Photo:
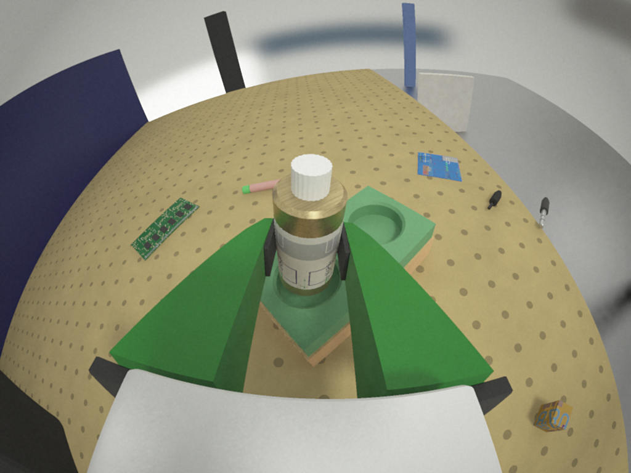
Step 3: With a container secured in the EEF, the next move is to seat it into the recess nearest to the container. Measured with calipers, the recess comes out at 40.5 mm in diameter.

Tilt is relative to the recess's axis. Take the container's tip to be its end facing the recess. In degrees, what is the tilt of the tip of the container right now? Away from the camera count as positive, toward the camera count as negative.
+4°

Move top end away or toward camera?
away

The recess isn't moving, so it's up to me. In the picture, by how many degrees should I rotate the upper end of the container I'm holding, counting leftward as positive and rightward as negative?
11°

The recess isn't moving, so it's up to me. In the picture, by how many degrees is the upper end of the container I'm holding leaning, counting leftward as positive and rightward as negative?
-11°

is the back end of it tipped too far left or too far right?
right
